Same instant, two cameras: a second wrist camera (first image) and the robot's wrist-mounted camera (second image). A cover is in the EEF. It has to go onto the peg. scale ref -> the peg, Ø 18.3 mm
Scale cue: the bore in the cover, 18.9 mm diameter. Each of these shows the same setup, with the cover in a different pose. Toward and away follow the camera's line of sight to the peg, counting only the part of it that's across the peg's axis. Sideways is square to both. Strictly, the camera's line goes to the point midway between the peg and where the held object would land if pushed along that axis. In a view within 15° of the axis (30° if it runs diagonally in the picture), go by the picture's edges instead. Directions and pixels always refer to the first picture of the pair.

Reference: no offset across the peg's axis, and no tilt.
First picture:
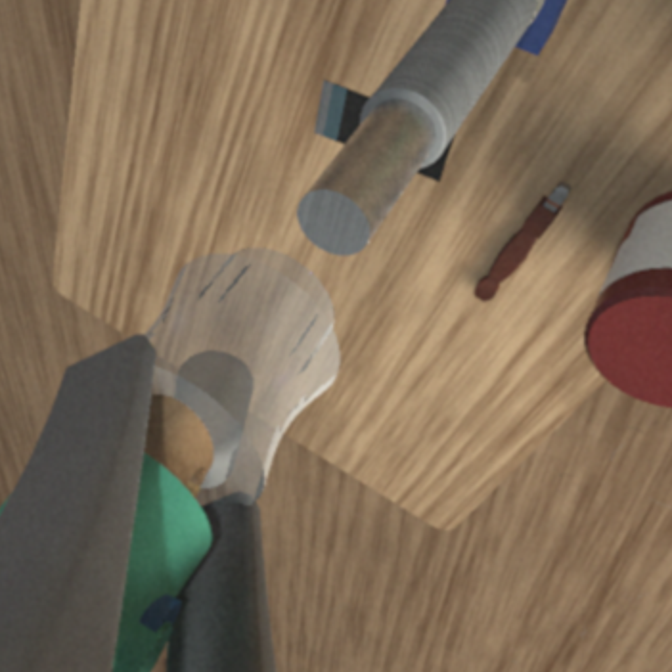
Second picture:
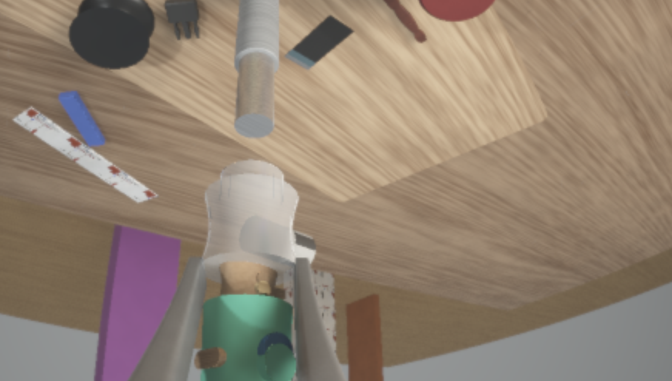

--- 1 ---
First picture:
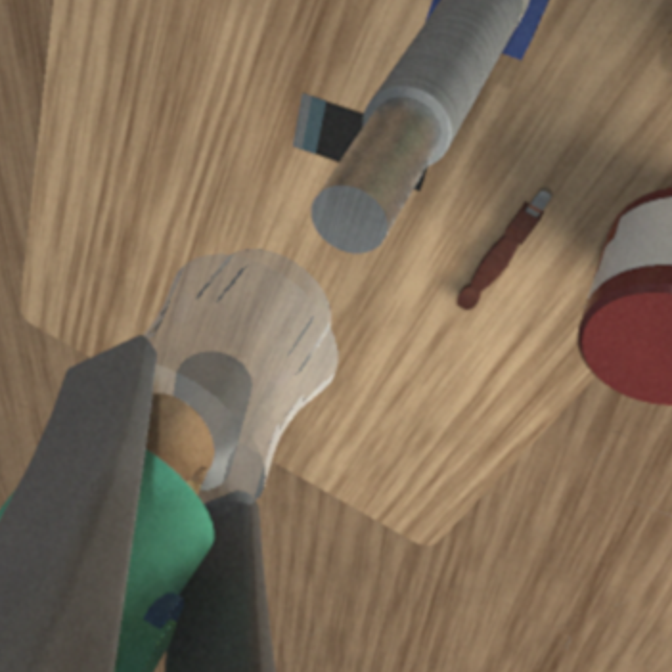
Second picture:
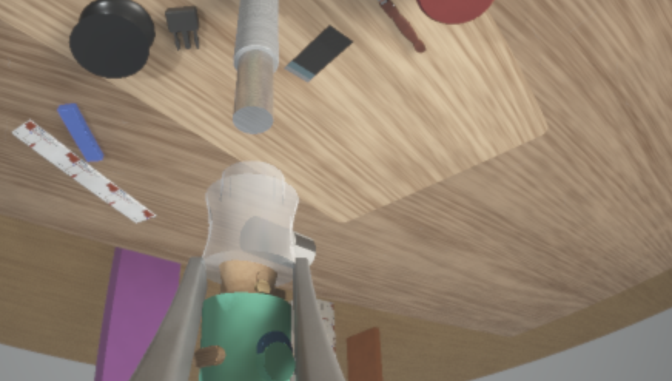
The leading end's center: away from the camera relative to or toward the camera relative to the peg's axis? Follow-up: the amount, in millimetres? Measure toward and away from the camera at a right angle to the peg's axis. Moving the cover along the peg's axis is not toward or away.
away, 6.7 mm
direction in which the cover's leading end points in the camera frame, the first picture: [0.49, -0.64, 0.59]
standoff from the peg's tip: 26.7 mm
